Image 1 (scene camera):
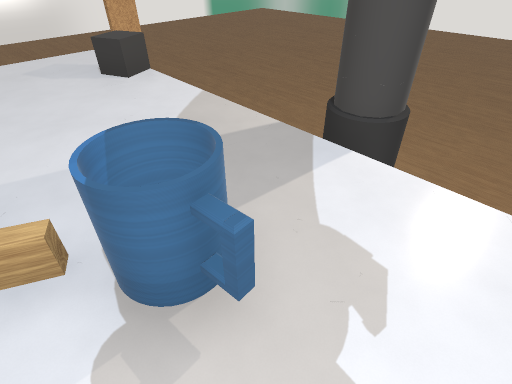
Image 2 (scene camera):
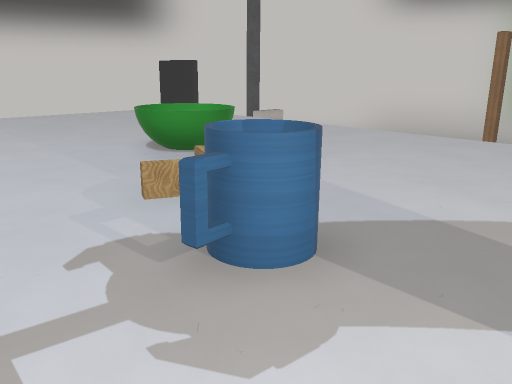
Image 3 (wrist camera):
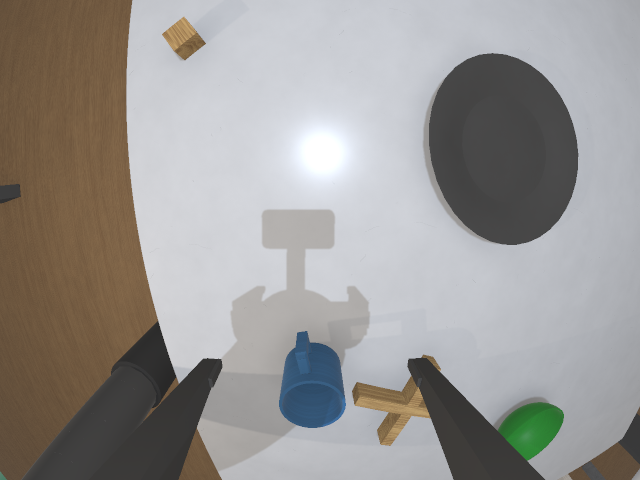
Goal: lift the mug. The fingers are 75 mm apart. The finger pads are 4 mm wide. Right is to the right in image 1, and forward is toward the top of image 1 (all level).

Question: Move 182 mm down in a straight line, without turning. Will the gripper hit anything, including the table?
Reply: No.
